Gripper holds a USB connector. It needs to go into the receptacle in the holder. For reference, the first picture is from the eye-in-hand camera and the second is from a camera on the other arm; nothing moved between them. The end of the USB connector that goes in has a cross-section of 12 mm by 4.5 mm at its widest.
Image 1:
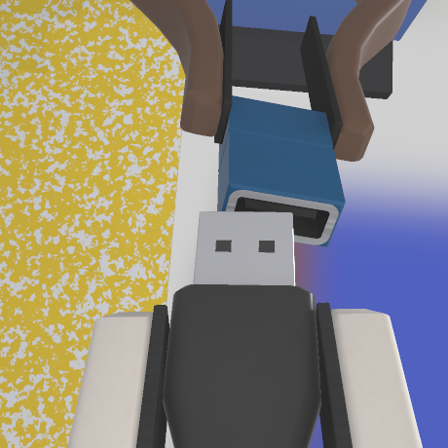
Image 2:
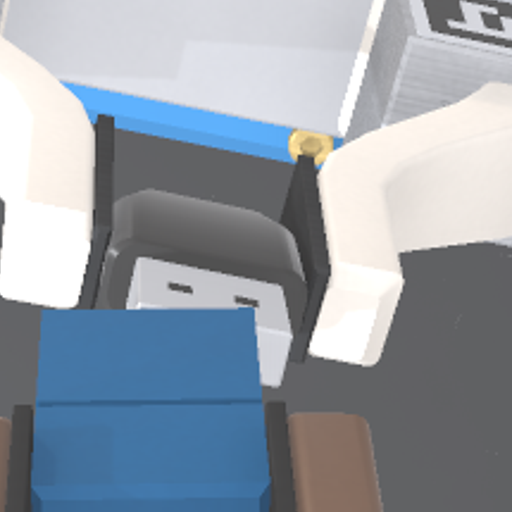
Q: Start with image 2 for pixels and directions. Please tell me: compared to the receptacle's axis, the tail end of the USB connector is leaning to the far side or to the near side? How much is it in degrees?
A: Far side, 11 degrees

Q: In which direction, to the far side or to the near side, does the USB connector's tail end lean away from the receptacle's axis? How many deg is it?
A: Far side, 11 degrees
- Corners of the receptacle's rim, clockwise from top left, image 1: (238, 195), (330, 211), (320, 239), (230, 224)
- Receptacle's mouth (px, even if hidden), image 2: (148, 353)
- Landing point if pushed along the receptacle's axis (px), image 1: (245, 214)
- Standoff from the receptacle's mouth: 1 mm
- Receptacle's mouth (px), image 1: (280, 218)
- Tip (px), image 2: (209, 346)
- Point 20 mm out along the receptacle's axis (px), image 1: (290, 335)
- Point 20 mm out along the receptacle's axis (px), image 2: (146, 228)

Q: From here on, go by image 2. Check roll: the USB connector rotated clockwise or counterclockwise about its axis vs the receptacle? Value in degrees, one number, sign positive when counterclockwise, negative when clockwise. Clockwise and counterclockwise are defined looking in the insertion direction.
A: 13
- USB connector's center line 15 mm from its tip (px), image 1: (243, 322)
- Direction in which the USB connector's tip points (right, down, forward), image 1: [0.03, -0.74, 0.67]

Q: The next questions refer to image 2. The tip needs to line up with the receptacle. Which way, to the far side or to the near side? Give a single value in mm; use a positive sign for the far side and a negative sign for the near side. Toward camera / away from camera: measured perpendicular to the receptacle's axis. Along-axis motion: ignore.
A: 0
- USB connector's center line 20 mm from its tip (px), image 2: (201, 266)
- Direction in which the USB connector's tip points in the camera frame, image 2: [0.04, 0.40, -0.92]

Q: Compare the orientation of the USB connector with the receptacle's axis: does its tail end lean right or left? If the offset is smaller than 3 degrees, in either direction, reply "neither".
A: neither

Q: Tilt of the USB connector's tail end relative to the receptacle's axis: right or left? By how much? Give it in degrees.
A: Left, 1 degree
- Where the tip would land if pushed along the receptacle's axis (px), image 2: (210, 356)
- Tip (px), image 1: (246, 221)
